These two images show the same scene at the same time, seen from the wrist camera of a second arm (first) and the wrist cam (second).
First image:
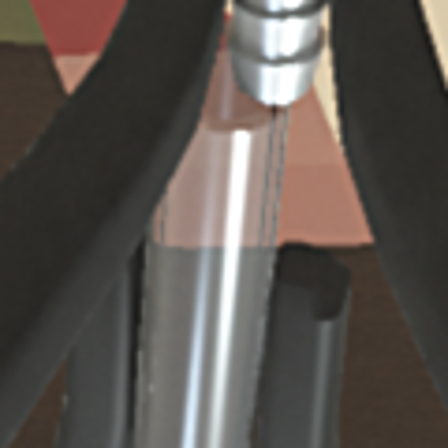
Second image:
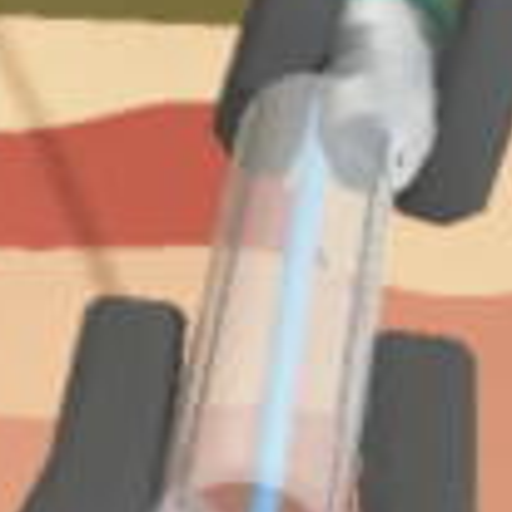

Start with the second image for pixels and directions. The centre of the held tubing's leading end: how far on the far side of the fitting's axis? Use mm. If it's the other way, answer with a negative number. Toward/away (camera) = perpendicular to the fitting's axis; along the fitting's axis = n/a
-1.0
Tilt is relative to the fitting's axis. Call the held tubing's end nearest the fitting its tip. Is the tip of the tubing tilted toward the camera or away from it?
toward
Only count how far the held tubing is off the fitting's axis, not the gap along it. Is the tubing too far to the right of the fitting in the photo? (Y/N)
N
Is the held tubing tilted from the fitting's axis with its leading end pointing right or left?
right
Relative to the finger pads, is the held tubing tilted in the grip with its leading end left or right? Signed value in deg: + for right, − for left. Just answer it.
+2.2
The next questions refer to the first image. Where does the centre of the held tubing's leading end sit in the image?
[225, 80]
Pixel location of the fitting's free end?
[272, 76]
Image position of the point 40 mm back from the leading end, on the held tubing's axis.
[194, 430]
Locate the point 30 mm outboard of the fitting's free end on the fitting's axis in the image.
[250, 373]
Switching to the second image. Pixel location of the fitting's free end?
[372, 154]
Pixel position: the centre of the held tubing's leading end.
[319, 140]
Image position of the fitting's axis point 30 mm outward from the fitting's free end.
[355, 403]
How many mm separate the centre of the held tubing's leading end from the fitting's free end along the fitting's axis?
0.6 mm
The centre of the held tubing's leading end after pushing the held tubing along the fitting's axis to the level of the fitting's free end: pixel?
[319, 135]
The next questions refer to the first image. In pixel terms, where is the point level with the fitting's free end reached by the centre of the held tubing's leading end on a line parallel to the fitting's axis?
[225, 74]
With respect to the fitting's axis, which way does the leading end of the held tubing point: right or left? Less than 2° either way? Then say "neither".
neither
